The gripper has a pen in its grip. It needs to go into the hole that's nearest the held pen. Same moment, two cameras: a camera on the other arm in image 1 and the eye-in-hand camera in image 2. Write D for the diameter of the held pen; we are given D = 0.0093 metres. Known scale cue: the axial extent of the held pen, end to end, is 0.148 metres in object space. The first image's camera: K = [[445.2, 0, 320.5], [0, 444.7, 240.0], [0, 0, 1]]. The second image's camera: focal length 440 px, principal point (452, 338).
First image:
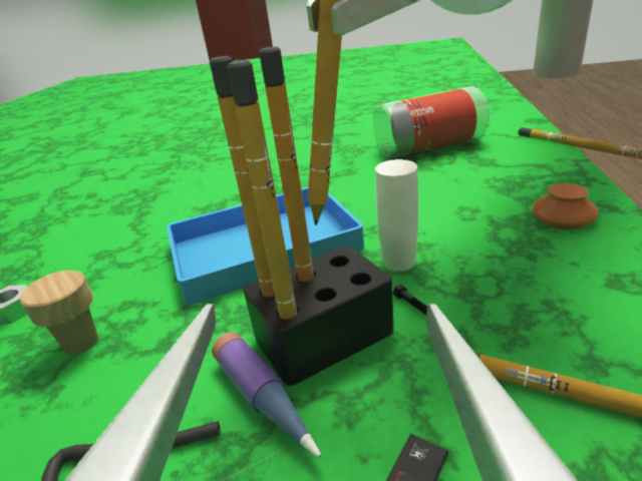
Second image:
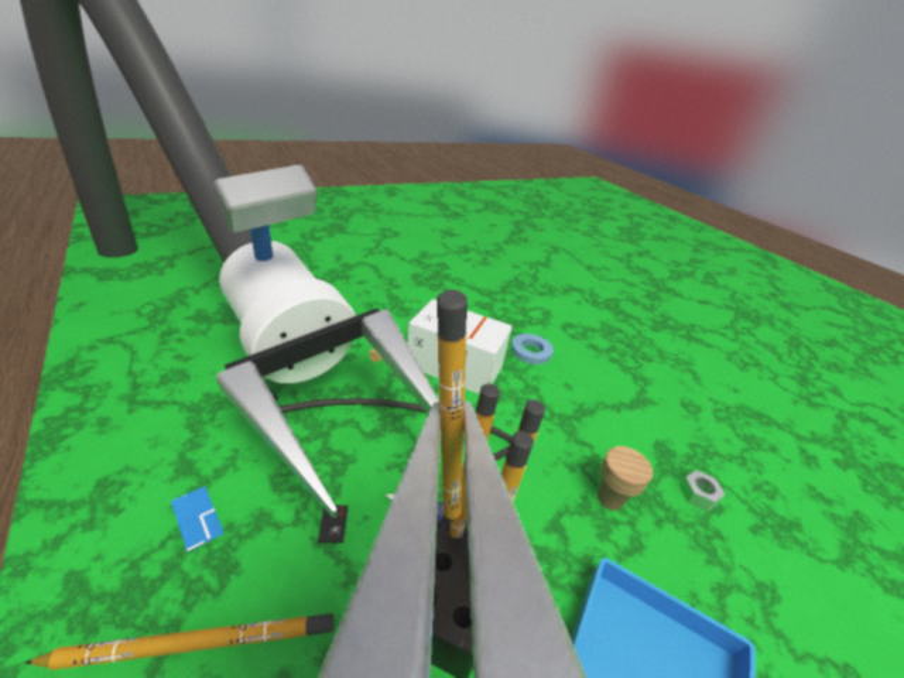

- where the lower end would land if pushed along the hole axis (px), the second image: (442, 561)
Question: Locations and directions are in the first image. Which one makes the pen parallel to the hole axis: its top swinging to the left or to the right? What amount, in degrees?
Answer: 11° left
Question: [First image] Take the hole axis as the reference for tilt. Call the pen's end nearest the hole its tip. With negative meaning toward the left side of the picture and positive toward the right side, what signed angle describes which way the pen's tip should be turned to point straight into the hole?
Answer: +11°
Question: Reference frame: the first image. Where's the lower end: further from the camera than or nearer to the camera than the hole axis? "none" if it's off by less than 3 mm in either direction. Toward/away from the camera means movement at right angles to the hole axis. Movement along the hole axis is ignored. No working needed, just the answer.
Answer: none
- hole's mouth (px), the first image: (325, 294)
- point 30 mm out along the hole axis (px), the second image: (449, 532)
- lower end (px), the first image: (315, 225)
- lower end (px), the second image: (452, 520)
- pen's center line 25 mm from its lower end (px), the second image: (452, 498)
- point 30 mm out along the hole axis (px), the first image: (318, 244)
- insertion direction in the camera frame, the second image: [-0.13, 0.81, 0.58]
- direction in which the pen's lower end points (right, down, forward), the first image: [-0.07, 0.87, 0.48]
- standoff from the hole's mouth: 40.7 mm
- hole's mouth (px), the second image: (442, 560)
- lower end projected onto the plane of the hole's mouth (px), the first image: (325, 294)
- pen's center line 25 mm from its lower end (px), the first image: (319, 174)
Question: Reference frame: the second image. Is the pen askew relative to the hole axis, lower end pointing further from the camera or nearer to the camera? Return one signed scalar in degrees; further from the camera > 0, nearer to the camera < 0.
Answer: +9
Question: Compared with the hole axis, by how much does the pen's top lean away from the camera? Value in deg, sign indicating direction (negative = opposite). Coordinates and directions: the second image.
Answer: -9
